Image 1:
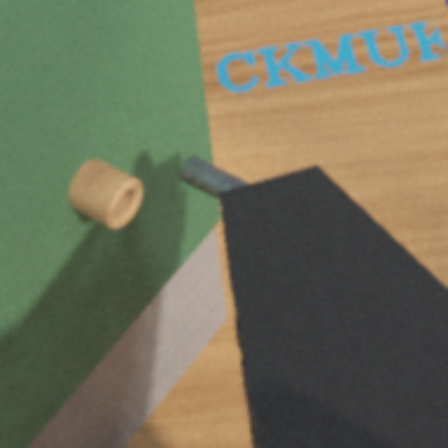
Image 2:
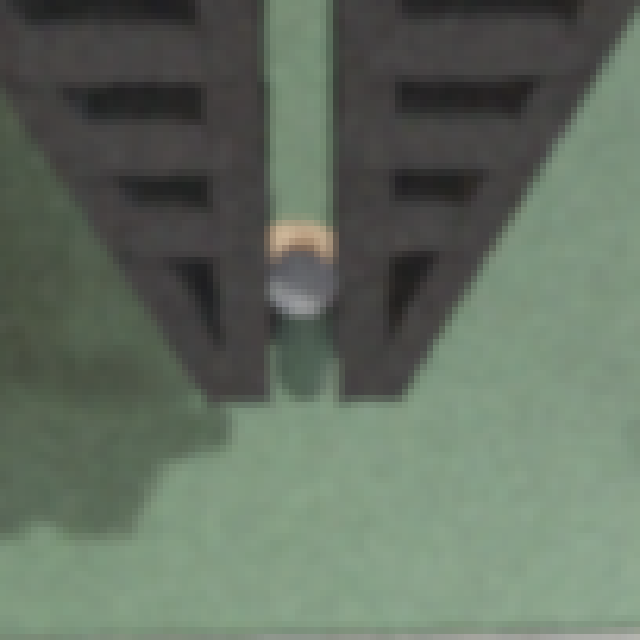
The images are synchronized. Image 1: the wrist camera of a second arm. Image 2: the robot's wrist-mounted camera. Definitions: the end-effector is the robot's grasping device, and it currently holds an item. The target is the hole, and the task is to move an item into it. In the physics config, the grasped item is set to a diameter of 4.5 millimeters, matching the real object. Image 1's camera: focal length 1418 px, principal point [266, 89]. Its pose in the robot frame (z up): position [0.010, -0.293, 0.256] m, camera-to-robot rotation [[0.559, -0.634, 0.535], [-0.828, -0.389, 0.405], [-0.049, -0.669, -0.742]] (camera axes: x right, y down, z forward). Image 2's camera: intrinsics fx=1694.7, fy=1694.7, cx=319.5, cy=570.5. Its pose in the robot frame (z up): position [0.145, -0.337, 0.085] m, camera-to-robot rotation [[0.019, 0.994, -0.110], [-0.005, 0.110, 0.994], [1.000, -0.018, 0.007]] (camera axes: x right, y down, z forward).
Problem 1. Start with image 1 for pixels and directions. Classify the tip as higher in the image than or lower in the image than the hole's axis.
higher
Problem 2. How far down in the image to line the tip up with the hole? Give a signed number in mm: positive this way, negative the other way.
+9.3
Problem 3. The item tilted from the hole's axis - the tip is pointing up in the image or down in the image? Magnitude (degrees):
0°
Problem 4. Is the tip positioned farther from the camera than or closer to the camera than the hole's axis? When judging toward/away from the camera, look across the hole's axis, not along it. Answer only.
farther
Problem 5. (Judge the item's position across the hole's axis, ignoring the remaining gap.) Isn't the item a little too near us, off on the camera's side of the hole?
No
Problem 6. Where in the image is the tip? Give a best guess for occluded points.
[188, 168]
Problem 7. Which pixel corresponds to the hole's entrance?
[126, 204]
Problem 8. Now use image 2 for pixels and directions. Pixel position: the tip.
[304, 375]
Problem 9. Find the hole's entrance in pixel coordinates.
[296, 267]
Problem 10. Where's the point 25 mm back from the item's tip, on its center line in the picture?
[302, 293]
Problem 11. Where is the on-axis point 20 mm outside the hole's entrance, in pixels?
[293, 189]
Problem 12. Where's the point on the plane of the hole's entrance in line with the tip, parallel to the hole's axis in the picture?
[304, 386]
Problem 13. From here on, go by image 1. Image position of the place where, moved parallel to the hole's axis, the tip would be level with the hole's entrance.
[167, 157]
